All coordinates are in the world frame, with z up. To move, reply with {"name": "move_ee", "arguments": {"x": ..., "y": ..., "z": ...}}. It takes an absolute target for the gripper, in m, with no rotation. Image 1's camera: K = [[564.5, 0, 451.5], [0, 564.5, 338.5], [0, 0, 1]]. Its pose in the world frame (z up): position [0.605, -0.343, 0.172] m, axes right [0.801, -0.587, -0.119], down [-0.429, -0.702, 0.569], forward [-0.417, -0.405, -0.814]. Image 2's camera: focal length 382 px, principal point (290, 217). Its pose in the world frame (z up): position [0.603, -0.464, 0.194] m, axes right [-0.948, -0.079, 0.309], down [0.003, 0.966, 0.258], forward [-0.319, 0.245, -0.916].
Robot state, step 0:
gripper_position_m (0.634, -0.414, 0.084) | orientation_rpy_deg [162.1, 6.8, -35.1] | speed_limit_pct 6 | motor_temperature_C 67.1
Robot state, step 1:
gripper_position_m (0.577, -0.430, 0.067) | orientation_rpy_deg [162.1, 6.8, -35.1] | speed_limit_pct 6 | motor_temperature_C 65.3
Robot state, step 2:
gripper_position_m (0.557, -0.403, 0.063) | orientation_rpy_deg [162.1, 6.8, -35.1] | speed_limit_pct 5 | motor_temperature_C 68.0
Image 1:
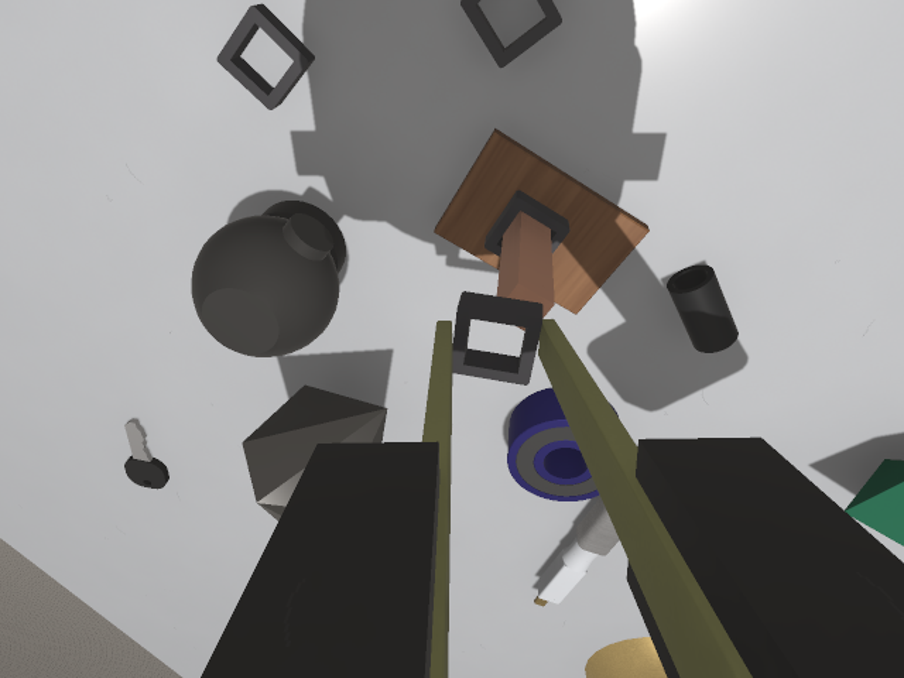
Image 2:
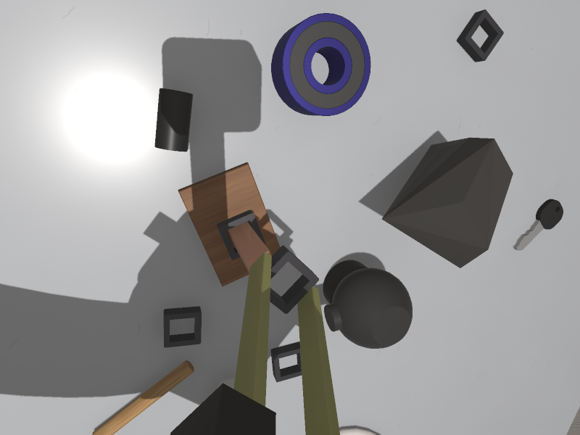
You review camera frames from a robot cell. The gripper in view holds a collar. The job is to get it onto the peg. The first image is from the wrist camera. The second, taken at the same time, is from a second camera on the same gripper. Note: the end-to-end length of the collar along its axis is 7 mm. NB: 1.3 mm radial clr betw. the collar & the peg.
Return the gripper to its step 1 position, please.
{"name": "move_ee", "arguments": {"x": 0.577, "y": -0.430, "z": 0.067}}

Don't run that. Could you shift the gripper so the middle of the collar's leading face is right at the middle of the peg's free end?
{"name": "move_ee", "arguments": {"x": 0.564, "y": -0.405, "z": 0.057}}
